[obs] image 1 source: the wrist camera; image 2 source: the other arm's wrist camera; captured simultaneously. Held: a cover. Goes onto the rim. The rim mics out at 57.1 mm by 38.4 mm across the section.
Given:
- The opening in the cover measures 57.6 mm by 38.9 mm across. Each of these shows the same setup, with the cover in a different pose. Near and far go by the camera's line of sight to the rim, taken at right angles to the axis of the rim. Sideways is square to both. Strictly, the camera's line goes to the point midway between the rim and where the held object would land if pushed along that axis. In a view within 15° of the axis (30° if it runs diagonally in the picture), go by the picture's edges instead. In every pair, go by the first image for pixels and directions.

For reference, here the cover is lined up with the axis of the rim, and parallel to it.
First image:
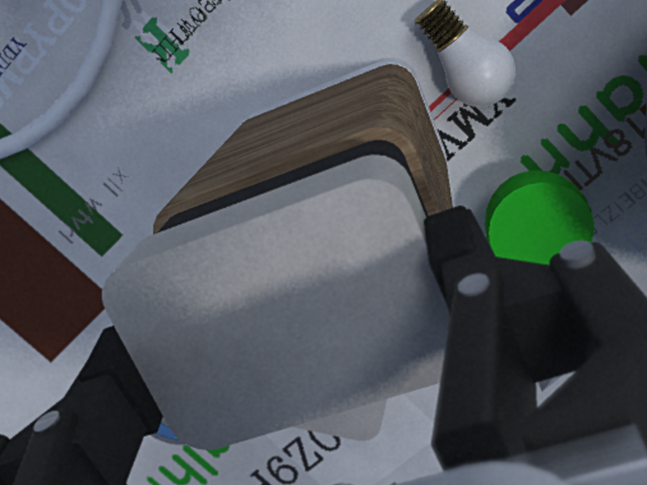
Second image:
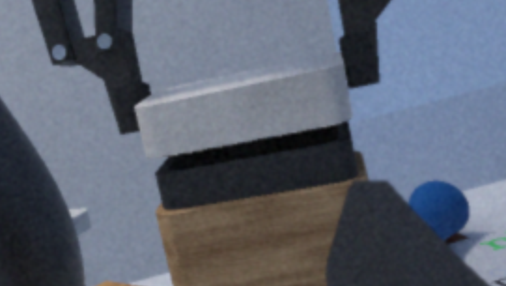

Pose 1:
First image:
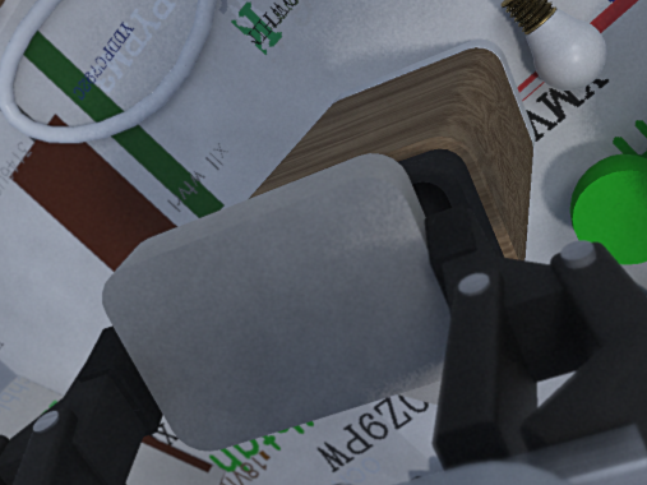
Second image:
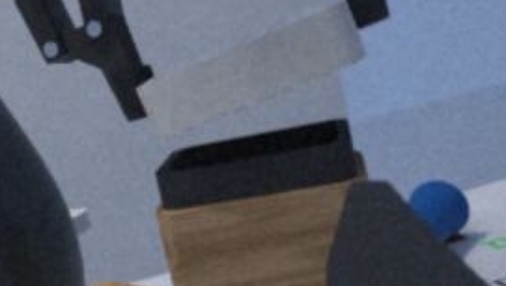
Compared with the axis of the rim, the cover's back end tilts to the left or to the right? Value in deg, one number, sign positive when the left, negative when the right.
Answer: -6
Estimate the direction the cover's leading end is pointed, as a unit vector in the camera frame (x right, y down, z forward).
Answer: [0.10, -0.33, 0.94]
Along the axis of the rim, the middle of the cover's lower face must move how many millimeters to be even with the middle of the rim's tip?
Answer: 17 mm

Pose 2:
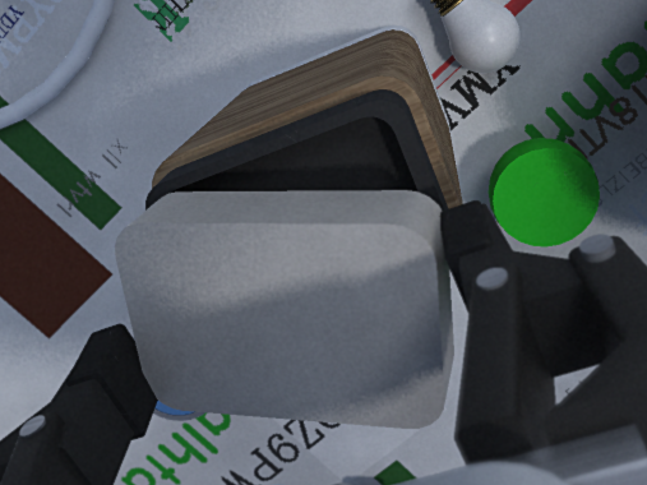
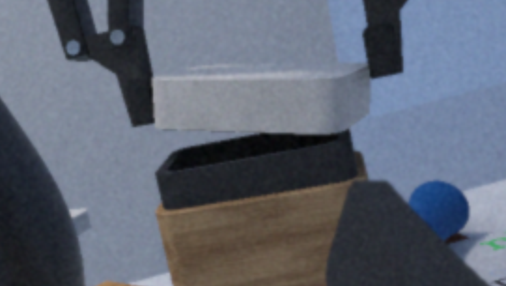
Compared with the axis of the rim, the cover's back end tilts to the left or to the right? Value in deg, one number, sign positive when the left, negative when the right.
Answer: 7
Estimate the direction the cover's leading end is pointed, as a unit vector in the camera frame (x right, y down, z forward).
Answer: [0.26, -0.38, 0.89]
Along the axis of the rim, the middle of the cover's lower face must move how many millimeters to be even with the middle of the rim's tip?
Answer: 6 mm

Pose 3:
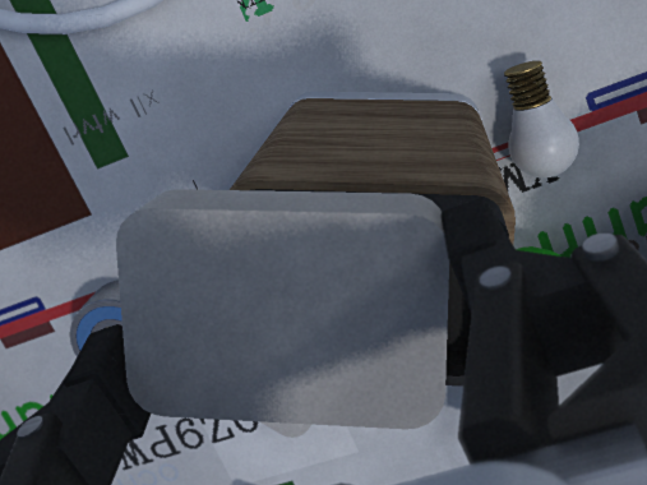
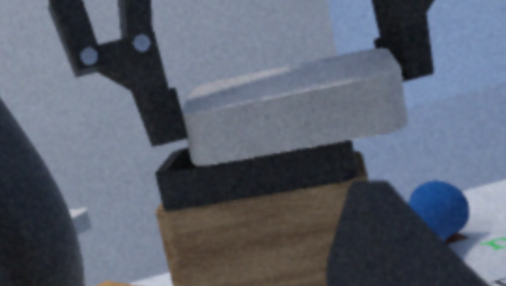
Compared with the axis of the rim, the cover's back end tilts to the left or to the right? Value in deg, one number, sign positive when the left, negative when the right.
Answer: 2
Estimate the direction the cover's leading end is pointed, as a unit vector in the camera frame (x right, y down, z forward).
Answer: [0.11, -0.25, 0.96]
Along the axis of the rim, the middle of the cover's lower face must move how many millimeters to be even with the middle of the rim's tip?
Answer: 3 mm

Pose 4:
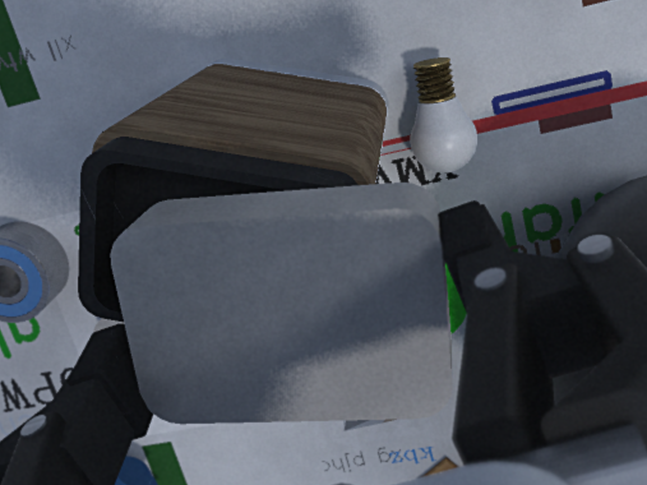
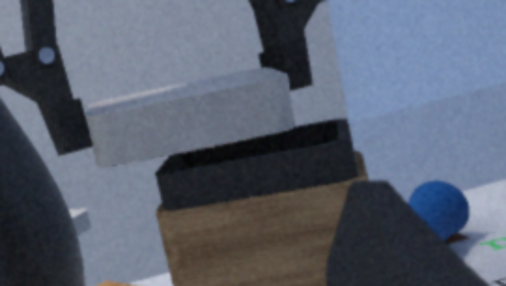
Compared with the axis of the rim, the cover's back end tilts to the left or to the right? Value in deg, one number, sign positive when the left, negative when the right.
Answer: 2
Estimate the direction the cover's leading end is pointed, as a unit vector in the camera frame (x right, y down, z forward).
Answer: [0.14, -0.32, 0.94]
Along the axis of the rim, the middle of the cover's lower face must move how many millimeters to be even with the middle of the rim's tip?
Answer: 6 mm

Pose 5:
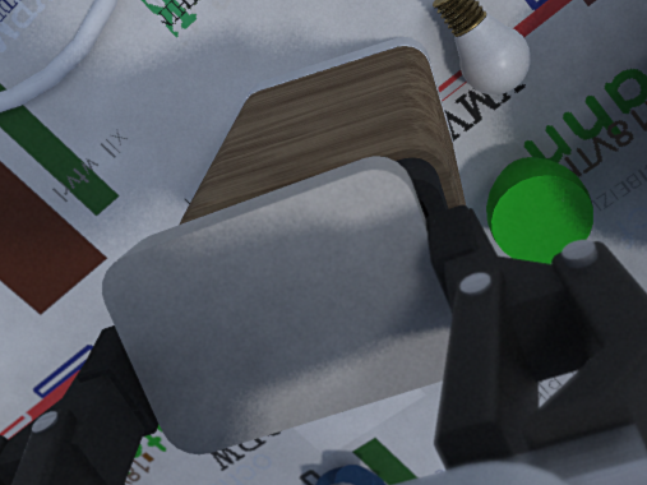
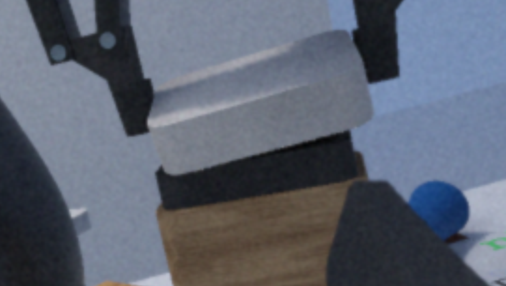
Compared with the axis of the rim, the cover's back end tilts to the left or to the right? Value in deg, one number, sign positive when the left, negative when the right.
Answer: 3
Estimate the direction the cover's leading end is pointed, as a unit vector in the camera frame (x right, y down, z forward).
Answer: [0.07, -0.21, 0.97]
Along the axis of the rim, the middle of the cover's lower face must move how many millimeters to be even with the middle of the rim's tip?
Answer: 7 mm
